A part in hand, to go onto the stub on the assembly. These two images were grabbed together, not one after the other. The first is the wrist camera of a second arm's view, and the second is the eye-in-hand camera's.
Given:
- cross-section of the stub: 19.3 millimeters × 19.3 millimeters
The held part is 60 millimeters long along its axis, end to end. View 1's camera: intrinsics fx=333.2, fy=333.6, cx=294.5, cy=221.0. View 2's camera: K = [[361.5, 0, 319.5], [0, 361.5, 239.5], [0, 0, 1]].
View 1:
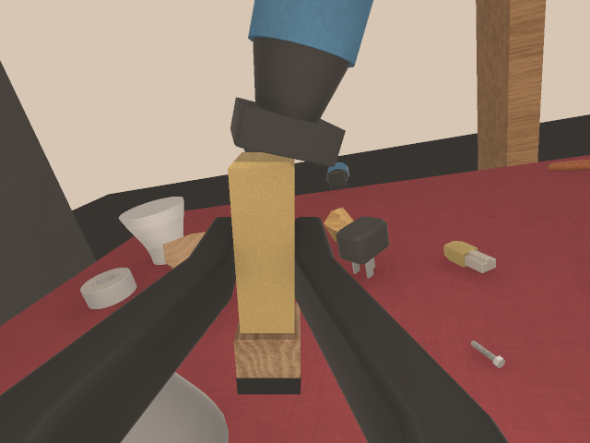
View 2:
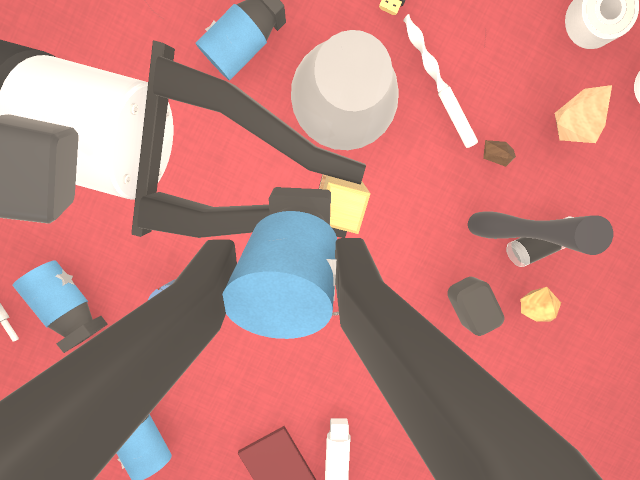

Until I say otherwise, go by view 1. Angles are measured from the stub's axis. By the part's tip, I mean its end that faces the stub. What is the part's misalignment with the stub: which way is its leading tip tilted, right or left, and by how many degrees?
Left, 14 degrees

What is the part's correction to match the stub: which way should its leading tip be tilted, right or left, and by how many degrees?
Right, 14 degrees

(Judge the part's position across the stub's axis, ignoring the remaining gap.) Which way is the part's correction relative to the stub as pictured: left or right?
Left

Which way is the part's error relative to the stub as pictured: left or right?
Right

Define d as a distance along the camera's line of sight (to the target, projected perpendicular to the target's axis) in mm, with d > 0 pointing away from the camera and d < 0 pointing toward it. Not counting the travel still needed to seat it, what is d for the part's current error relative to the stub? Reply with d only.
-17.6
